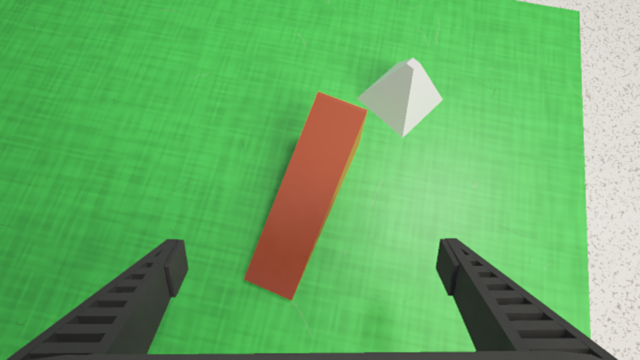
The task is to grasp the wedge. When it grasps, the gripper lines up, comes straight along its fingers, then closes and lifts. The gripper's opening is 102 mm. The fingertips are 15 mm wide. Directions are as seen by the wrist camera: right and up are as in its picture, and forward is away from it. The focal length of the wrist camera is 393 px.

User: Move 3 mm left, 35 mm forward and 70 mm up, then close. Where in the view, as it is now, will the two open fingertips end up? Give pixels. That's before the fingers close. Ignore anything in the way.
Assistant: (204, 99) and (410, 99)

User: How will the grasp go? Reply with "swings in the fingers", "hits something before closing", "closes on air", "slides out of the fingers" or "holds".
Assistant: closes on air

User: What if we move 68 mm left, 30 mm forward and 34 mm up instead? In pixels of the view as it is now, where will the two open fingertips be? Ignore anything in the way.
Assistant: (66, 171) and (278, 171)

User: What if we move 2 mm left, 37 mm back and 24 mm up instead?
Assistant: (141, 198) and (466, 197)

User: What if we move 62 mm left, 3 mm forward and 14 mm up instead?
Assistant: (39, 219) and (286, 219)

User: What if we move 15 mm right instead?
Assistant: (223, 254) and (473, 253)

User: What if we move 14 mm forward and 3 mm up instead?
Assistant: (197, 242) and (427, 241)

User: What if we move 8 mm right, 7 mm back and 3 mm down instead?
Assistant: (200, 265) and (462, 264)

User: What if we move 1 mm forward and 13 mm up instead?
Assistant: (187, 221) and (436, 220)
